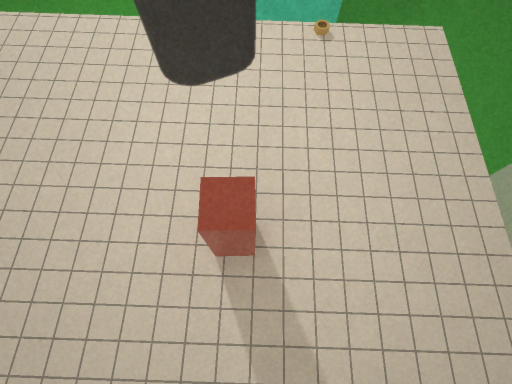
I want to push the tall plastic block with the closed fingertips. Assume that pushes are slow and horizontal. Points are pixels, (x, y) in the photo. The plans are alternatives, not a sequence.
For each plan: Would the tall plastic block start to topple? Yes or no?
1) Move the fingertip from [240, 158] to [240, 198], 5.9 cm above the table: Yes
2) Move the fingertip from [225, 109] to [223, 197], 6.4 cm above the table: Yes
